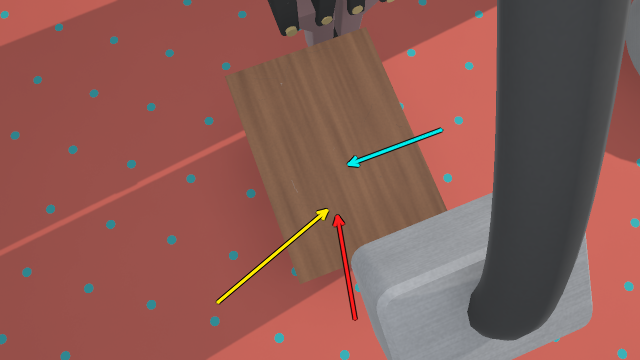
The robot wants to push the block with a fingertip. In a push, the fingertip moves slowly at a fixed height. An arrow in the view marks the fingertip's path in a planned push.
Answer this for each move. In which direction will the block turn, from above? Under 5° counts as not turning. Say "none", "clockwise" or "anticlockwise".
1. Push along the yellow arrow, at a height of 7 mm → anticlockwise
